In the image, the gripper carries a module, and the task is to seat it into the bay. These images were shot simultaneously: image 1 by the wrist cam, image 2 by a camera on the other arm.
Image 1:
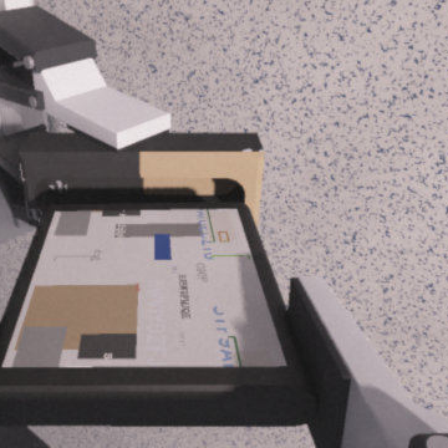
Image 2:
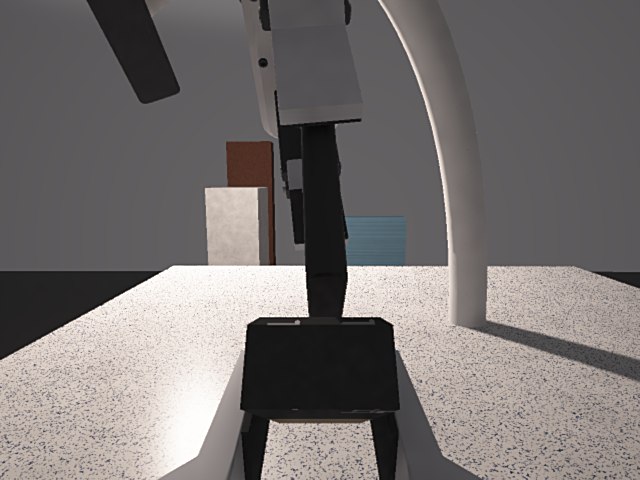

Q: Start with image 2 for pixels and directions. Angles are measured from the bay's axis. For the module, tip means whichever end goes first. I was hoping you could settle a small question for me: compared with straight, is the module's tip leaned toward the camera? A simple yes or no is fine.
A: Yes
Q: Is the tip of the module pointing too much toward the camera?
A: Yes
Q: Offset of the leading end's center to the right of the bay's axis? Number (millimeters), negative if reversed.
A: 0
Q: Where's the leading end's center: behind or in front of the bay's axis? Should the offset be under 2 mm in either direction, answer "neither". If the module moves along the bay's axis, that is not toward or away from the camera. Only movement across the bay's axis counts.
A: Behind
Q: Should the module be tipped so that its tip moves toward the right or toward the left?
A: Its tip should move toward the left.
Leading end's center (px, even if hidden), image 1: (145, 216)
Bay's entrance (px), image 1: (138, 198)
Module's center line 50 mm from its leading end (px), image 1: (144, 335)
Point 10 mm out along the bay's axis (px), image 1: (136, 215)
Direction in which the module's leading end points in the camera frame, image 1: [0.02, -0.39, 0.92]
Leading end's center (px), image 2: (325, 317)
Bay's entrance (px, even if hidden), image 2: (325, 351)
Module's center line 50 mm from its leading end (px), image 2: (318, 185)
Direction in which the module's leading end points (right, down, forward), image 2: [0.05, 0.88, -0.48]
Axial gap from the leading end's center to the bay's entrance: 11 mm
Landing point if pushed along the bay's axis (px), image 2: (325, 353)
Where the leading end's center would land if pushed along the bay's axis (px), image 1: (147, 198)
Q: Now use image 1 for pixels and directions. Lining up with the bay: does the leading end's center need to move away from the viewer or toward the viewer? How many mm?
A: 0 mm
